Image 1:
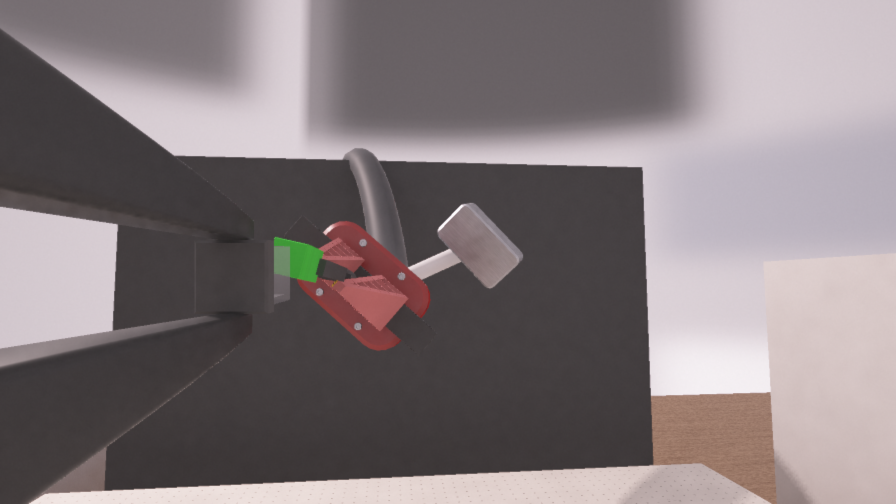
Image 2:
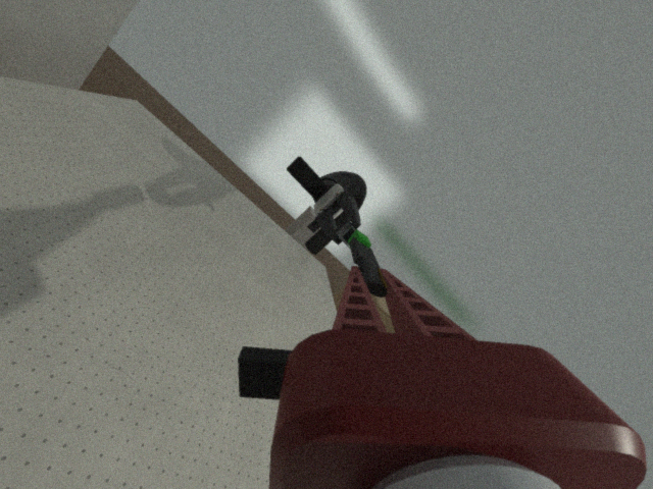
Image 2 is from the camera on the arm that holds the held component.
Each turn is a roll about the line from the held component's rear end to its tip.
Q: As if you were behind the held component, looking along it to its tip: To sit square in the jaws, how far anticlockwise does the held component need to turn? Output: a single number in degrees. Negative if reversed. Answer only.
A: 28

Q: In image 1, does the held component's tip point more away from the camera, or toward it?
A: toward
